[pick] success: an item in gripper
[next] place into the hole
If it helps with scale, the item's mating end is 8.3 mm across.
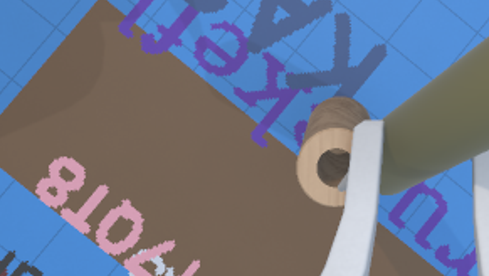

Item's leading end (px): (341, 187)

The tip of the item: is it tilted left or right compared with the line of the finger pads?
Left

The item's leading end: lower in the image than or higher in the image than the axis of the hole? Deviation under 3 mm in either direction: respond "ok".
ok

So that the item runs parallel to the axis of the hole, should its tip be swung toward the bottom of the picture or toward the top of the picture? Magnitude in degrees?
Up, 21°

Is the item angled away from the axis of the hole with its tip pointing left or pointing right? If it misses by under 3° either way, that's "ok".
Left

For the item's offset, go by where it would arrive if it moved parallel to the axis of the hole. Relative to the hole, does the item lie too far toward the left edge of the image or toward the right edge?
It lies too far toward the right edge.

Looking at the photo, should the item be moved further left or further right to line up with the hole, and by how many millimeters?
Further left, 2 mm
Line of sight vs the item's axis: 15°
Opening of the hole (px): (336, 167)
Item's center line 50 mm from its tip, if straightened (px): (336, 270)
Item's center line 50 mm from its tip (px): (410, 144)
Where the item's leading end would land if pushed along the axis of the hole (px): (342, 169)
